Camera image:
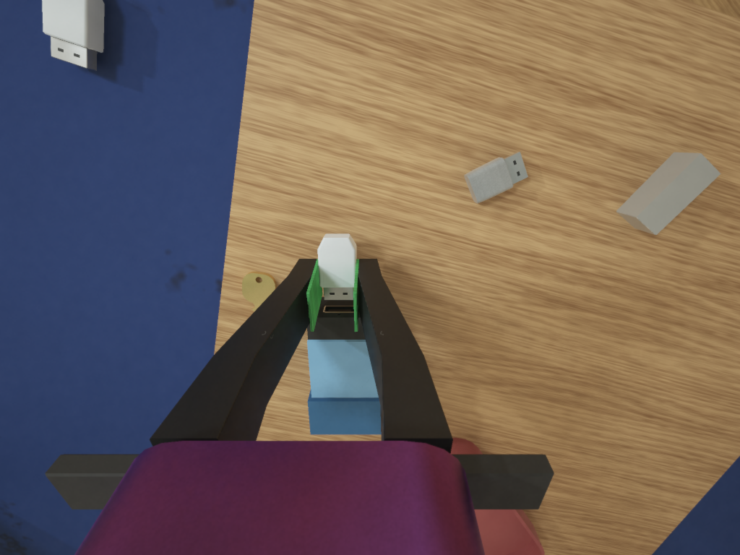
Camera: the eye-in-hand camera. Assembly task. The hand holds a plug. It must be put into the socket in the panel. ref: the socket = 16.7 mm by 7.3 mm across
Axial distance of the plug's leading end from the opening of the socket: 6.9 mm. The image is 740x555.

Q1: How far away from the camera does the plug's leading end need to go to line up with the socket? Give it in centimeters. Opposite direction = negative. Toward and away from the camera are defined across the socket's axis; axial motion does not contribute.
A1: 0.03
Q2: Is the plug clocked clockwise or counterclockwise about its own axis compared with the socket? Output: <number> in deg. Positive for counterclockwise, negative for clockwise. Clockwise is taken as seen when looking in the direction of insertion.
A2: 0
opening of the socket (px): (339, 308)
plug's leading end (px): (339, 297)
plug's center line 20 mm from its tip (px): (338, 263)
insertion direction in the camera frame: [0.00, 0.93, 0.38]
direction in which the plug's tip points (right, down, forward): [0.00, 0.92, 0.38]
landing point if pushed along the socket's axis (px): (339, 309)
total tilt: 0 degrees
